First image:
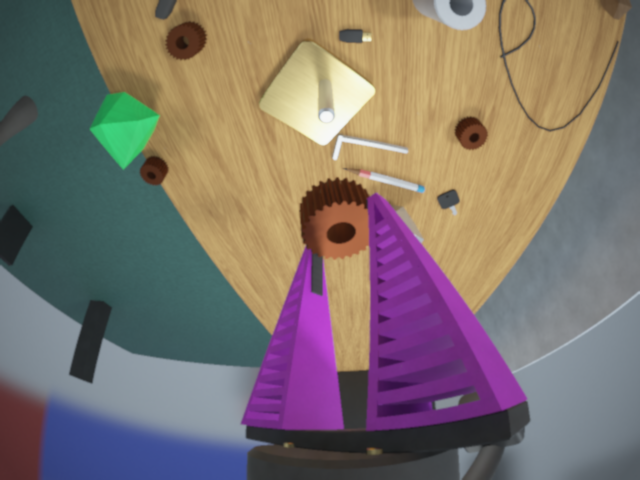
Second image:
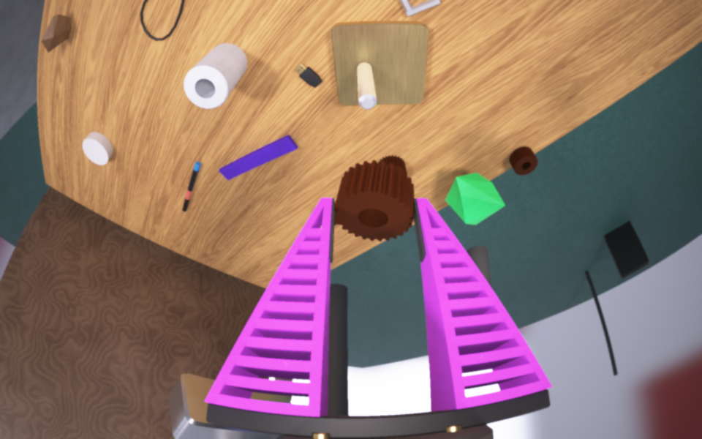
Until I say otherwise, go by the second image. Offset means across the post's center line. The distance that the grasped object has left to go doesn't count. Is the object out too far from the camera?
No

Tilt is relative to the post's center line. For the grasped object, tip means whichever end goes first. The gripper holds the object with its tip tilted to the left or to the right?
The tip is tilted to the right.
